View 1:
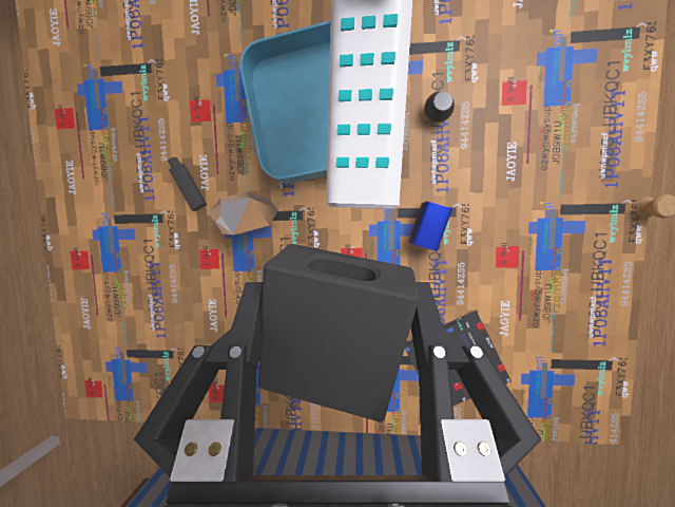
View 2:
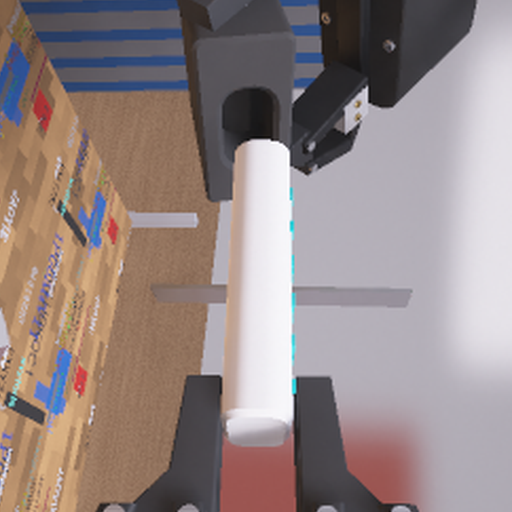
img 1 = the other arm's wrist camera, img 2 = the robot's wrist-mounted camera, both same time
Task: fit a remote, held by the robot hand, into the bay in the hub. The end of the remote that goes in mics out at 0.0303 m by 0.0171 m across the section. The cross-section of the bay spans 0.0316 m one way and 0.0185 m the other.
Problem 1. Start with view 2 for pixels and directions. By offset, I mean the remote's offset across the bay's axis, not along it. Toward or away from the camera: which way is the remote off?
Toward the camera

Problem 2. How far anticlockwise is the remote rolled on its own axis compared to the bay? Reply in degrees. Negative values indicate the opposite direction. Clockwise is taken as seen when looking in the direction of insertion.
1

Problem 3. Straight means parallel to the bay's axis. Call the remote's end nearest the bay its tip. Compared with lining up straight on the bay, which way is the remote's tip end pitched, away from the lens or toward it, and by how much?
Toward the lens, 6°

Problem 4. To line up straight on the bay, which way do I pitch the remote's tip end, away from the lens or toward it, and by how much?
Away from the lens, 6°

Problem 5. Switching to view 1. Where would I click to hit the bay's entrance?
[342, 266]

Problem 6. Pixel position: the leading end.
[361, 208]

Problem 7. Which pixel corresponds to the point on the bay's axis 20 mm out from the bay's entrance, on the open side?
[349, 224]

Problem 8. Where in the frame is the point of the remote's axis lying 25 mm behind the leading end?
[364, 146]

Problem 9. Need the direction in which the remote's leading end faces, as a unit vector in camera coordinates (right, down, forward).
[-0.03, 0.99, 0.15]

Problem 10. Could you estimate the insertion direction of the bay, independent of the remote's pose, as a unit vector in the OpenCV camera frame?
[-0.14, 0.93, 0.35]

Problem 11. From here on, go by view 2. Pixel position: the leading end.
[262, 171]

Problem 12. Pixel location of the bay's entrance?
[249, 132]

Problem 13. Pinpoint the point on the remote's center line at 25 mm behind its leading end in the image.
[260, 234]

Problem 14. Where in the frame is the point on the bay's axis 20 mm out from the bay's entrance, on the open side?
[258, 167]

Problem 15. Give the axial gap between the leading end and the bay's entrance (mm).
27.9 mm

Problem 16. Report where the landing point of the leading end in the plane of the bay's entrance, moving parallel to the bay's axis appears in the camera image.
[248, 121]

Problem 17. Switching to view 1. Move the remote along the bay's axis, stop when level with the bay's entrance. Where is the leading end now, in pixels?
[351, 267]

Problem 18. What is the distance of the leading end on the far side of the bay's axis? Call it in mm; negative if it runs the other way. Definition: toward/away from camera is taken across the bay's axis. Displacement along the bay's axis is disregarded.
-0.2

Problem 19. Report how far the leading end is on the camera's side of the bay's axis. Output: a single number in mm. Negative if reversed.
0.2
